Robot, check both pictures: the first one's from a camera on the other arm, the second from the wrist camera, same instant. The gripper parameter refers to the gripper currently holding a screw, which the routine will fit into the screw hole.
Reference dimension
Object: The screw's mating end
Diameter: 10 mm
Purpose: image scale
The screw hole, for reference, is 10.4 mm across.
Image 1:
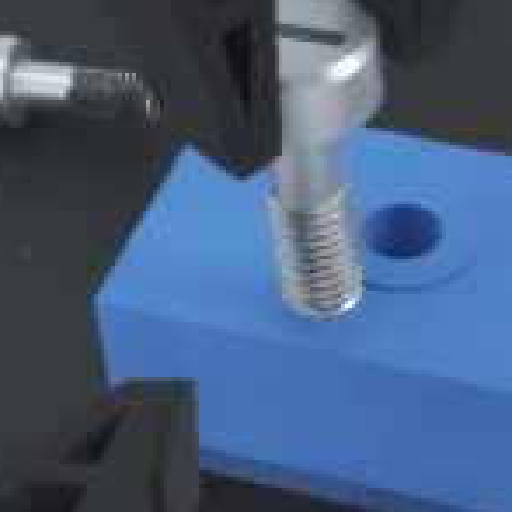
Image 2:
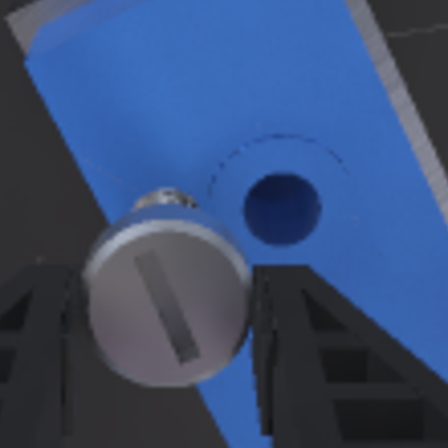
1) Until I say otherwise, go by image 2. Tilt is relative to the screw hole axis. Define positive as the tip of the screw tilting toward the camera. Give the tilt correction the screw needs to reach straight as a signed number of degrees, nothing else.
4.3
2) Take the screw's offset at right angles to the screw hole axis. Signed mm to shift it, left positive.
-15.4 mm
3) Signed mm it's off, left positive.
15.4 mm
